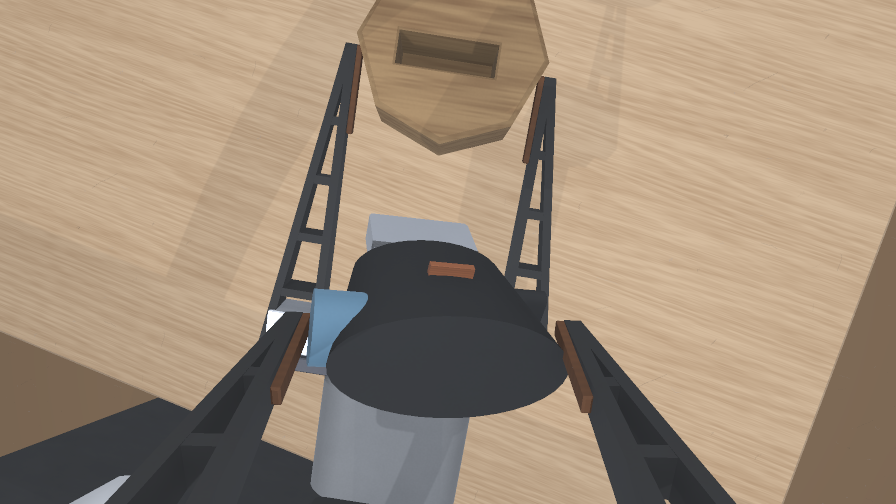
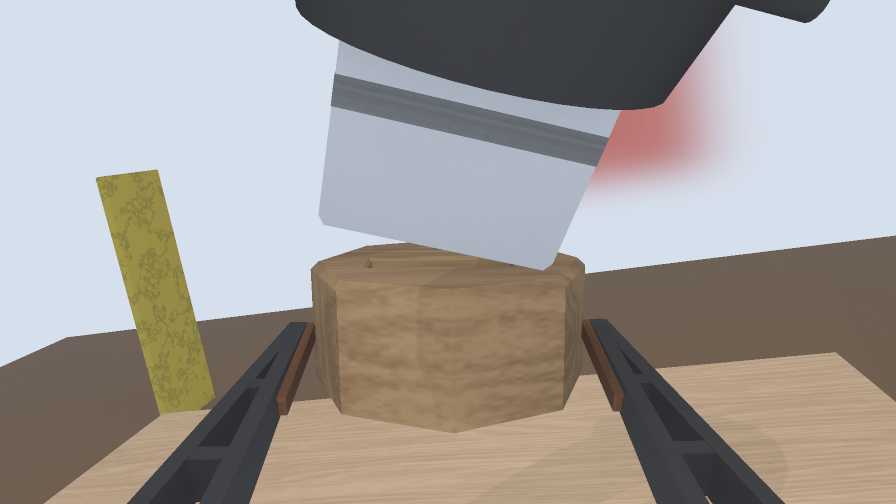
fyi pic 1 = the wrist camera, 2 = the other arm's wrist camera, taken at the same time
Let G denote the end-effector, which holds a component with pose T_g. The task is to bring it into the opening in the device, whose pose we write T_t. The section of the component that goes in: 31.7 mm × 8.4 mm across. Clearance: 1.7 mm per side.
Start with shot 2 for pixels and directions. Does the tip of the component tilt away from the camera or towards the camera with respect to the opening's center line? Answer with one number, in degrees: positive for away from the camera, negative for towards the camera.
+30

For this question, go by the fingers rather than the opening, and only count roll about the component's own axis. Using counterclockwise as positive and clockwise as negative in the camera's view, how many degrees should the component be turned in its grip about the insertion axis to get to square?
+10°

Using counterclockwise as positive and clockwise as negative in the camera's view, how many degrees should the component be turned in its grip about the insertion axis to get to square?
+10°

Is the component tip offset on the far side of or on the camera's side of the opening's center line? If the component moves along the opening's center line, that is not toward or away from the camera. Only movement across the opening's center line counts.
Camera's side

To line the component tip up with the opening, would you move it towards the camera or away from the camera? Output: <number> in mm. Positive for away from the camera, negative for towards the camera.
+62

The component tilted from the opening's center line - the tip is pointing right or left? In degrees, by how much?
13° left

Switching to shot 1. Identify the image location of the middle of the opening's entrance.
[447, 53]

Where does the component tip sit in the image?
[416, 229]

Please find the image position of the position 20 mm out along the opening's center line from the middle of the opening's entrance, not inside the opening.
[448, 33]

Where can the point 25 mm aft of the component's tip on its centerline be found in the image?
[427, 272]

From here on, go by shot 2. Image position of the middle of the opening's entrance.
[441, 261]

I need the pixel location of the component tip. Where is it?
[437, 230]

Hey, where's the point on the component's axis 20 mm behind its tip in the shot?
[473, 100]

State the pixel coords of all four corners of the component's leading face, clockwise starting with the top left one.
[334, 191], [539, 234], [543, 270], [323, 224]

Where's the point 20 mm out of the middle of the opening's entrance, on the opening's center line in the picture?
[440, 178]

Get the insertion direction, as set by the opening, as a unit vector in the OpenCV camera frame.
[0.01, 0.98, 0.17]

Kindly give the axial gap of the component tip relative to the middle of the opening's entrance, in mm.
16

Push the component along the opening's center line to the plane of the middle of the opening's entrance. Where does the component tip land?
[438, 343]

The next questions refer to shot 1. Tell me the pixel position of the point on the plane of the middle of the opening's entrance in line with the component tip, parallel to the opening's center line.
[417, 230]
